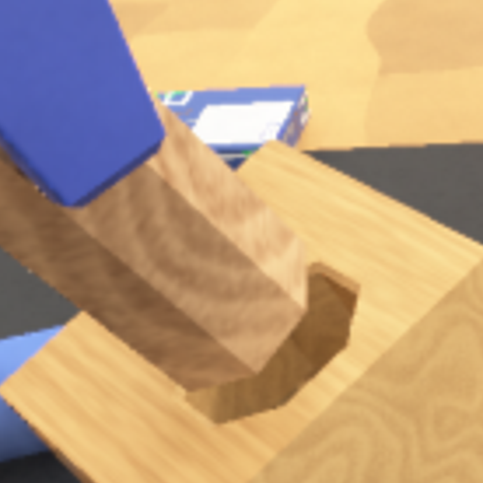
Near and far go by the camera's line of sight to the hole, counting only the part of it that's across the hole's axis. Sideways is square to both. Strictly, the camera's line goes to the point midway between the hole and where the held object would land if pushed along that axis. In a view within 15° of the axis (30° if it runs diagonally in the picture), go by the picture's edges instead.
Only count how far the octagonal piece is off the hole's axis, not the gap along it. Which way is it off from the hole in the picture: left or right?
Left
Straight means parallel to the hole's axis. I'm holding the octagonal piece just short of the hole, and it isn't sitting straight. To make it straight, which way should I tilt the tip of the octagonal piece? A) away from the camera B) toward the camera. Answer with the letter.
B
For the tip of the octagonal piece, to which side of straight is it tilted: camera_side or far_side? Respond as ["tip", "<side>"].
["tip", "far_side"]
